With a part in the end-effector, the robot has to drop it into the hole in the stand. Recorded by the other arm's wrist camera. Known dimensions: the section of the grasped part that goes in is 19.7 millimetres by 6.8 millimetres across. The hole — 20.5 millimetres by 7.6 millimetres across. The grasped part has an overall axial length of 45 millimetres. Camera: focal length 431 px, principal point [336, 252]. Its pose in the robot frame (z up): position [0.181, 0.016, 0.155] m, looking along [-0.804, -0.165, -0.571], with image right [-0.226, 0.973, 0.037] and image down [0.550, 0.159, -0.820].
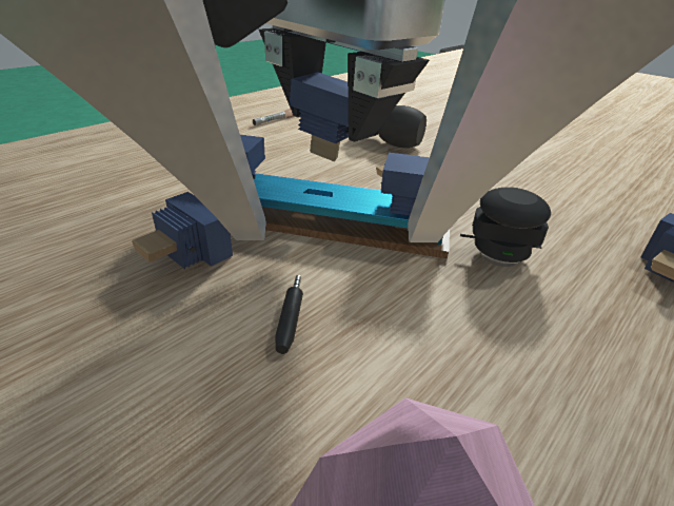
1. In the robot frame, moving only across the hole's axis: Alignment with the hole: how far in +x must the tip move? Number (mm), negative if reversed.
4.6
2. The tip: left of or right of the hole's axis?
right
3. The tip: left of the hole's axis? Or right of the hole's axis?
right
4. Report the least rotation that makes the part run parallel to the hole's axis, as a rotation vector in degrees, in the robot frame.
[7, 0, 0]
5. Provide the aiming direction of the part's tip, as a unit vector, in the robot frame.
[0.00, -0.11, -0.99]
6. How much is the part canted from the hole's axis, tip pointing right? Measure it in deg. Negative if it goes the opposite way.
-6
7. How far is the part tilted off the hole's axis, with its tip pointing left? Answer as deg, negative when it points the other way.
6
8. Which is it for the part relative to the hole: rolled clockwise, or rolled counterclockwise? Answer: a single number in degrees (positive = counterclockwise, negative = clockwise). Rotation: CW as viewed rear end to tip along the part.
-18
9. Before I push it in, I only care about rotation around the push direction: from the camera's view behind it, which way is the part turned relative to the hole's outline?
Clockwise
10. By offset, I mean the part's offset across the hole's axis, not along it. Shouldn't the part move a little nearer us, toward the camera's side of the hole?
Yes
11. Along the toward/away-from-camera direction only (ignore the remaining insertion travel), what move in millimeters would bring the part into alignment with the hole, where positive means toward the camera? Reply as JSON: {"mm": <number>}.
{"mm": 3.9}
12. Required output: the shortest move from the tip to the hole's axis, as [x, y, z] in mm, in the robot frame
[4.6, -2.2, 0.0]
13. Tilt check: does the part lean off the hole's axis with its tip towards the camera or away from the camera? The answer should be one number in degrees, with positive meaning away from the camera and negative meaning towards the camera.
2
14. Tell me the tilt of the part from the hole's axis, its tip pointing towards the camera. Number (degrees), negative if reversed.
-2
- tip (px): [324, 155]
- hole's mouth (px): [318, 192]
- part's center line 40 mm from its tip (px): [333, 92]
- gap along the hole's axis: 24.6 mm
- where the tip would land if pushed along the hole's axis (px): [323, 190]
